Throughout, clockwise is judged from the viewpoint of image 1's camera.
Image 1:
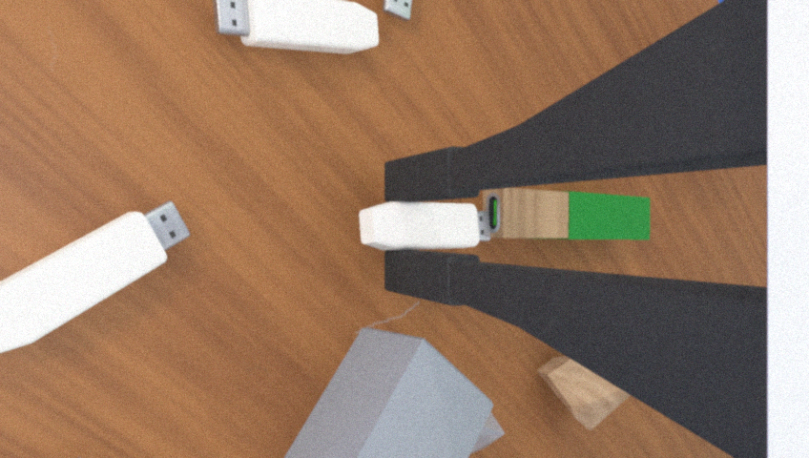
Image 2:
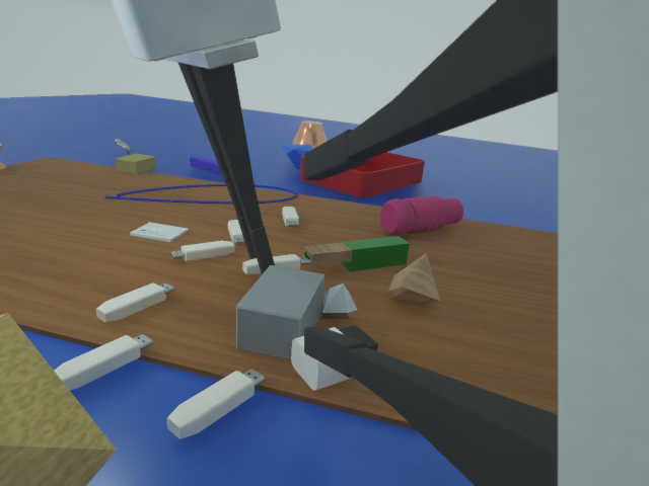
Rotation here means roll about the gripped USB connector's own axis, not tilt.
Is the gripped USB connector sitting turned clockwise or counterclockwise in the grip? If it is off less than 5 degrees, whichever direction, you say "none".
Counterclockwise
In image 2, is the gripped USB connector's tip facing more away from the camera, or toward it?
Away
